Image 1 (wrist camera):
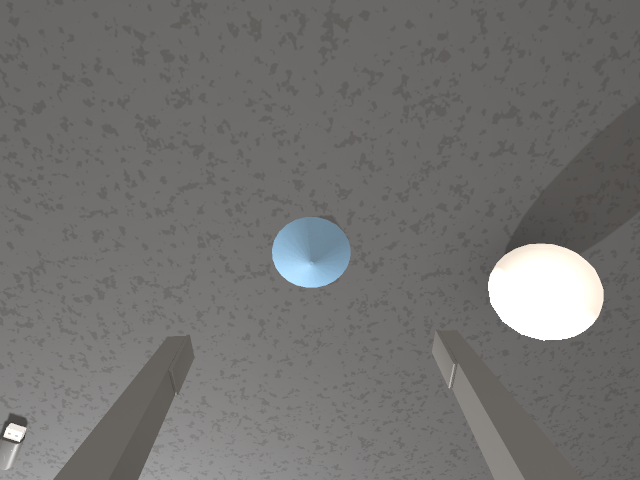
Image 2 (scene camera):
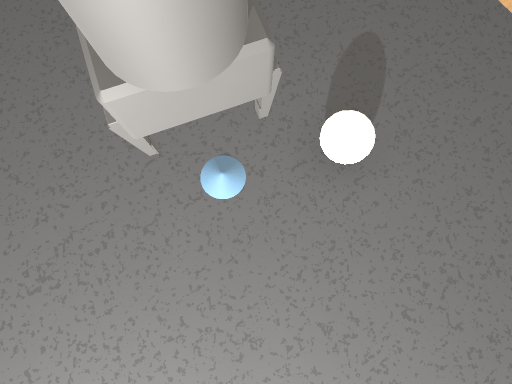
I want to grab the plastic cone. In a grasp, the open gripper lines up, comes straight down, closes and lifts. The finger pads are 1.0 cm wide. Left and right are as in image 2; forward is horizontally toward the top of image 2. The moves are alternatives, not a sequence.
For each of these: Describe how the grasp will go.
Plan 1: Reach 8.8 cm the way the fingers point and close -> It slips out as the fingers close.
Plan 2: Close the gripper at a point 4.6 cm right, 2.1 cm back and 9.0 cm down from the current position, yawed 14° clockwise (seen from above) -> A finger hits the plastic cone on the way in.
